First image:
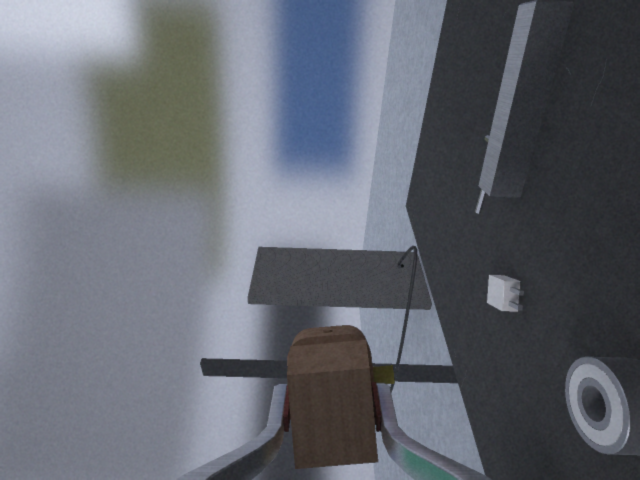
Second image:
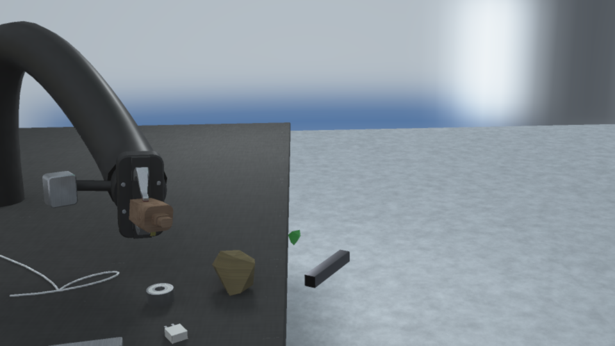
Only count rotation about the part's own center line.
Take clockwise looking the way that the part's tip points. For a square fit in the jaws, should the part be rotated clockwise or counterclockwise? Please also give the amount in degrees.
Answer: Clockwise, 4.6°
